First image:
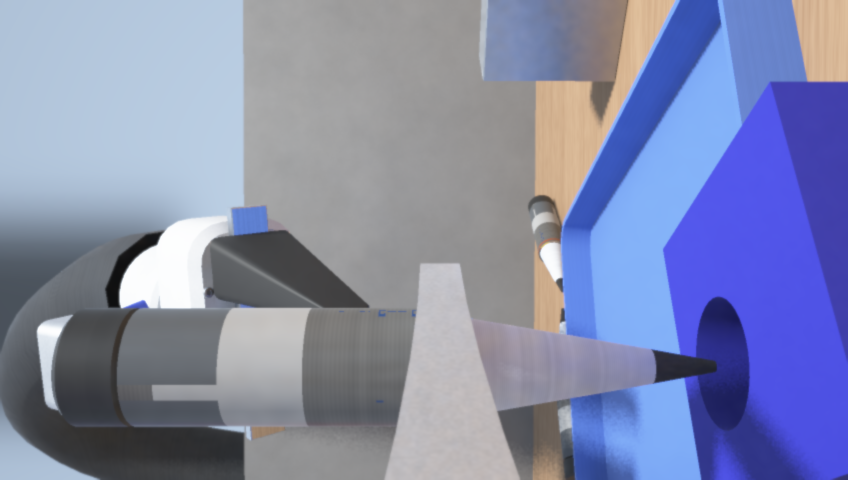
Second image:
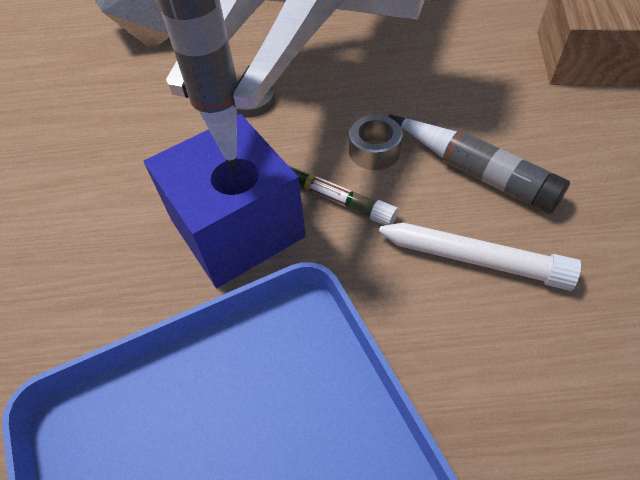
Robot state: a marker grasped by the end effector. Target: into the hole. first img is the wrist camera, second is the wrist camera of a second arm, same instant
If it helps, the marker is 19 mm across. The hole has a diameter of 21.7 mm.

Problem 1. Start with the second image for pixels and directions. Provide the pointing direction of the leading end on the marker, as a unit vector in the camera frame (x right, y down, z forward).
[0.06, 0.57, 0.82]

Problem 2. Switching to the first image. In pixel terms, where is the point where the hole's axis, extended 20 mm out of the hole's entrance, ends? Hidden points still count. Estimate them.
(598, 362)

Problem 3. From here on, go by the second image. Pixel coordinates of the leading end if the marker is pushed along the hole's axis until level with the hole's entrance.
(235, 174)

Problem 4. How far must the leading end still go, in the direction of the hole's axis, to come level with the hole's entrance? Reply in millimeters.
1.4 mm

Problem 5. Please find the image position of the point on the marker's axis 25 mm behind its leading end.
(223, 129)

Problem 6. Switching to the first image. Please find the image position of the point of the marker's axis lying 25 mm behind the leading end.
(561, 366)

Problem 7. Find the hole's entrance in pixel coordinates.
(720, 362)

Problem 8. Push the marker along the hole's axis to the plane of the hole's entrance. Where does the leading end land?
(723, 366)

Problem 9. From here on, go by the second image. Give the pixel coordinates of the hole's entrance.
(234, 176)

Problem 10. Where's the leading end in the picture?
(235, 172)

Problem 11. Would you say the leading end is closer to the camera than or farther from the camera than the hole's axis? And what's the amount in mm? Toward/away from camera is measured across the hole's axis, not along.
1.0 mm farther

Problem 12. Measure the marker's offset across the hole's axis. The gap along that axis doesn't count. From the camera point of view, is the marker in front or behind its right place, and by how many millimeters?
Behind, 1.0 mm

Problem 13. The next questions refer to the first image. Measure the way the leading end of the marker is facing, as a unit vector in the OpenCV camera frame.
[1.00, 0.00, 0.00]

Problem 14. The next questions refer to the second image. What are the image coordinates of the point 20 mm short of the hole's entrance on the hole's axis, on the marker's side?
(225, 143)

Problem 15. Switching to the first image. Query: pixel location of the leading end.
(714, 366)
